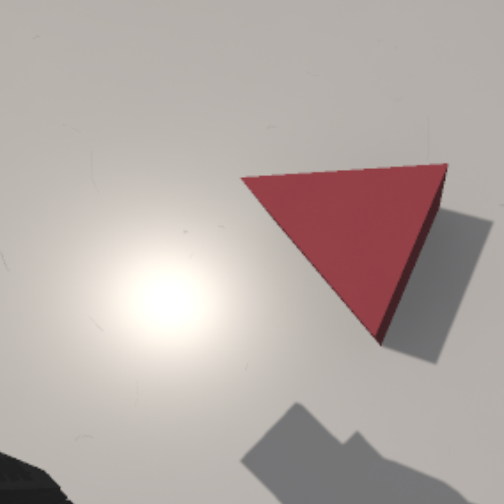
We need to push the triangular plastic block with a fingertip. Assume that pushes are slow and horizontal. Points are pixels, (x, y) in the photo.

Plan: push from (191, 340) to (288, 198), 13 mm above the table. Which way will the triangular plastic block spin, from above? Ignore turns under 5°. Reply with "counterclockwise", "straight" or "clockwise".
clockwise
